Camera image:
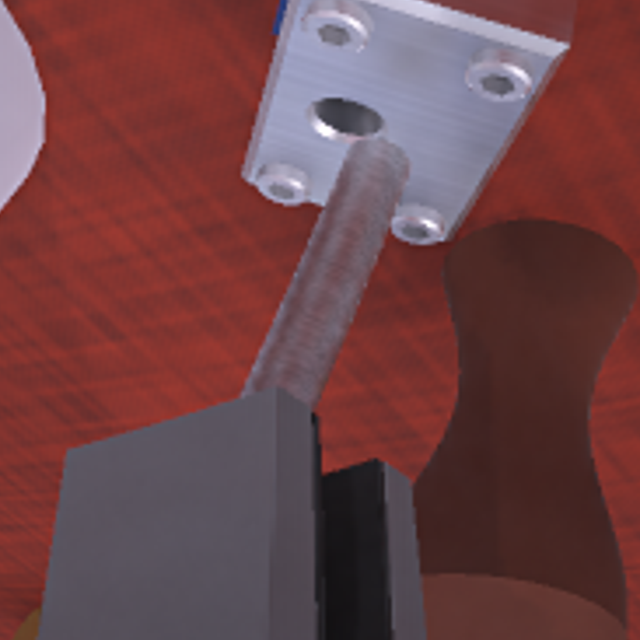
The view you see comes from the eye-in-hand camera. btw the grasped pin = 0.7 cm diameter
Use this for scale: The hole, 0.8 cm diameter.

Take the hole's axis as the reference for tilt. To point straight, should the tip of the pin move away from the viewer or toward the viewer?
toward
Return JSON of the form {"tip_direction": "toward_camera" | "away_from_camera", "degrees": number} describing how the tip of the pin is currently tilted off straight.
{"tip_direction": "away_from_camera", "degrees": 6}
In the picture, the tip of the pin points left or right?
right
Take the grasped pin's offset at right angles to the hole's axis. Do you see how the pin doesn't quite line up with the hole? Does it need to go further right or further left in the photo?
It needs to go further left.
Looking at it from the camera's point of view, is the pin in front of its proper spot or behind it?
front
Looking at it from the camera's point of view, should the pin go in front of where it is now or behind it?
behind
